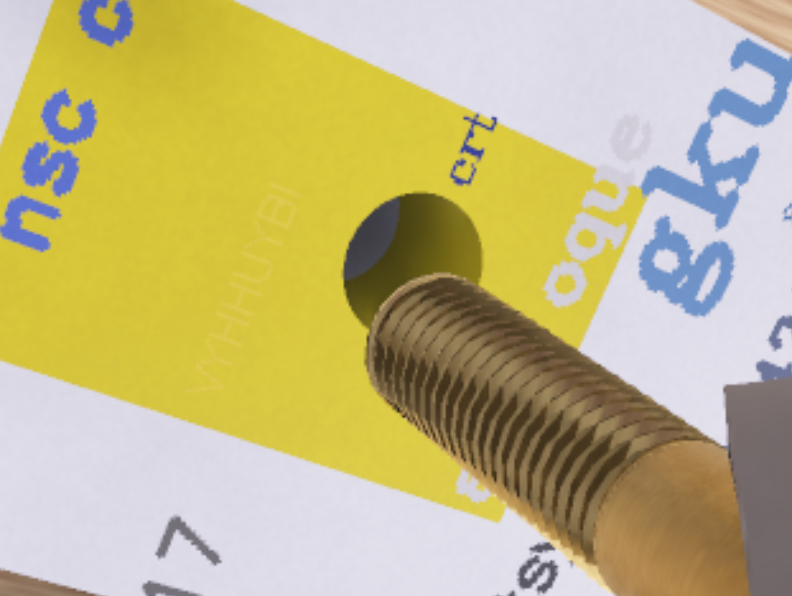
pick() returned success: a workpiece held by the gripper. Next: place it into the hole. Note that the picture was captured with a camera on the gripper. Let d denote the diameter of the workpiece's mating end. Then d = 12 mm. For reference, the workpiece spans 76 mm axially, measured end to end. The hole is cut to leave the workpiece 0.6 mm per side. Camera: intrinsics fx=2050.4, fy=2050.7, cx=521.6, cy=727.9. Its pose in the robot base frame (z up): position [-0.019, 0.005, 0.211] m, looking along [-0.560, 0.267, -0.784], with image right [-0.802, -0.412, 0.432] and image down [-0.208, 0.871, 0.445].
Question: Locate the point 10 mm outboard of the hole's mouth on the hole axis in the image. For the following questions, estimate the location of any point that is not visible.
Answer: (461, 301)
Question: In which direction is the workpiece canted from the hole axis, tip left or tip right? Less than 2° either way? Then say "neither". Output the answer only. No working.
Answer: neither
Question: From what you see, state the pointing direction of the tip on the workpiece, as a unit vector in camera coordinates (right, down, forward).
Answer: [-0.43, -0.45, 0.78]
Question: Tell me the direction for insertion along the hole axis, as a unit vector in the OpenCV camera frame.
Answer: [-0.43, -0.45, 0.78]
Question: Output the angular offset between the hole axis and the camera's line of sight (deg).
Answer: 27.9°
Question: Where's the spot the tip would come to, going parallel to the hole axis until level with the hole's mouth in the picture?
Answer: (349, 282)
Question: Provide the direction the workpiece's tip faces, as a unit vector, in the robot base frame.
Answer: [0.00, 0.00, -1.00]
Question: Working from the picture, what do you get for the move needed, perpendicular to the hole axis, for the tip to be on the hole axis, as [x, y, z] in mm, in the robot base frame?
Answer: [-5.1, -3.1, 0.0]
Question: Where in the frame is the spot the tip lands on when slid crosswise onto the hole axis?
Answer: (501, 328)
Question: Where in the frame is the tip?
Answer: (432, 344)
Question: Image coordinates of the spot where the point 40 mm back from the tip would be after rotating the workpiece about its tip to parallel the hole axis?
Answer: (683, 533)
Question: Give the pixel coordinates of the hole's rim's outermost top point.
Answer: (411, 192)
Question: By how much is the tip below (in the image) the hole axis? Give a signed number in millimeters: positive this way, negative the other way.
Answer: 0.4
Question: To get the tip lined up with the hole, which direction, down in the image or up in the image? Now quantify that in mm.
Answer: up, 0.4 mm
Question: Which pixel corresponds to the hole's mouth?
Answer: (413, 268)
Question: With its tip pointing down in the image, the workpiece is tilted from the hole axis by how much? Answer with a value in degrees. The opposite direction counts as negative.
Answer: 0.0
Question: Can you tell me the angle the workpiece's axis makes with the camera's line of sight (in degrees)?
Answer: 29.5°
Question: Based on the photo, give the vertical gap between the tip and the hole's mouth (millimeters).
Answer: 17.8 mm
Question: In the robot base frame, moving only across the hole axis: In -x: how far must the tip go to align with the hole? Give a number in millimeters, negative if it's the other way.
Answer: 5.1
